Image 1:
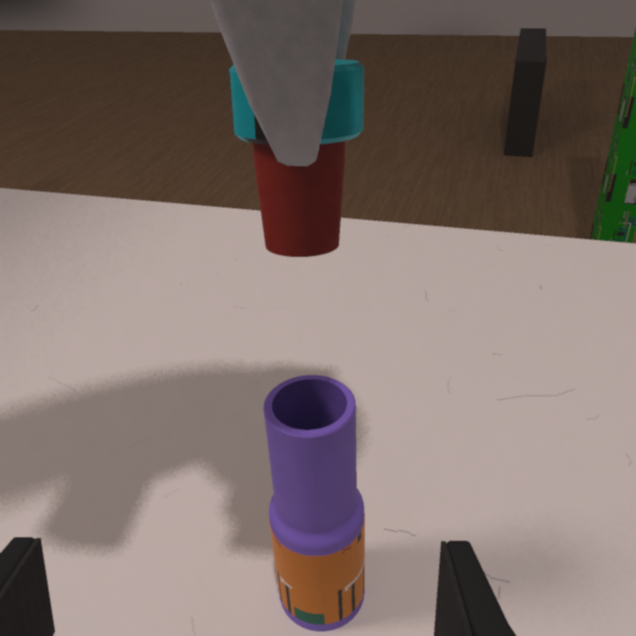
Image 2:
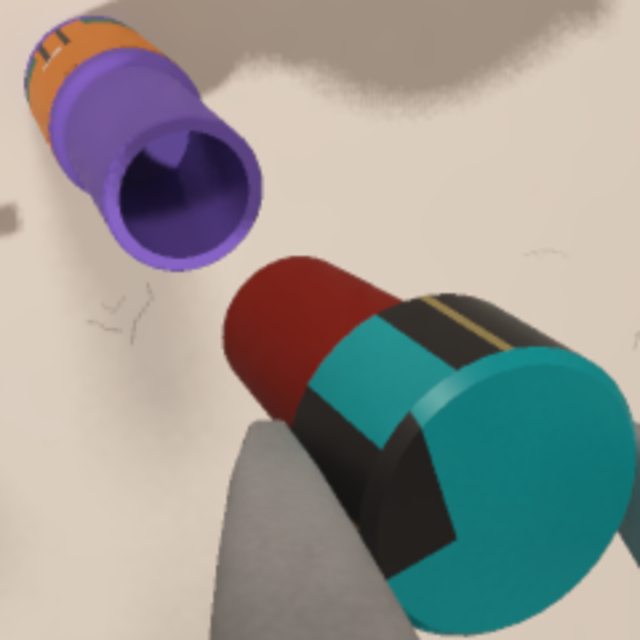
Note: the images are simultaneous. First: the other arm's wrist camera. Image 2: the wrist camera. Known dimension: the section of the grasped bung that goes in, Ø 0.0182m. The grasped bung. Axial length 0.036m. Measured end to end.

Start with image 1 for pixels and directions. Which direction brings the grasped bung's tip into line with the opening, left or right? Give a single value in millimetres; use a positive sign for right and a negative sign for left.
-0.7

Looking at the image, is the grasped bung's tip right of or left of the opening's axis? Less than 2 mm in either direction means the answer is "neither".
neither

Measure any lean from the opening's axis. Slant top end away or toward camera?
toward

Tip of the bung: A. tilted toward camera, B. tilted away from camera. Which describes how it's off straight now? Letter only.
A

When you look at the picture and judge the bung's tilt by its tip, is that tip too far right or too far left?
The tip is too far left.

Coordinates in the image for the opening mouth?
[309, 403]

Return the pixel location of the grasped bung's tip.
[302, 244]

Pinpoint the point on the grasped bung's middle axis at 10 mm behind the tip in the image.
[300, 198]

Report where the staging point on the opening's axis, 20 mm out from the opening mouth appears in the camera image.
[305, 339]

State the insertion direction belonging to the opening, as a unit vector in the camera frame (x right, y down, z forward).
[0.04, 0.83, 0.56]

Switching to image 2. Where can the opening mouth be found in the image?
[184, 195]

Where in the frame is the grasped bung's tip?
[289, 325]

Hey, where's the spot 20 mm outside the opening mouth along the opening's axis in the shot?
[223, 242]

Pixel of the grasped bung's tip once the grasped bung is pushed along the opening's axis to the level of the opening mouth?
[186, 200]

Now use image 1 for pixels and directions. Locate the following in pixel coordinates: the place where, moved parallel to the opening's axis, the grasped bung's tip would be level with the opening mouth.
[312, 402]

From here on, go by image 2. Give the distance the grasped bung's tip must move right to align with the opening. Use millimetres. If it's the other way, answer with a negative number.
-0.4

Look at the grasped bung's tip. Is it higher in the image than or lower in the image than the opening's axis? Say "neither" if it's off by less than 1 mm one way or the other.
neither

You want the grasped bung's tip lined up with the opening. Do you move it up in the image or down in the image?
Up
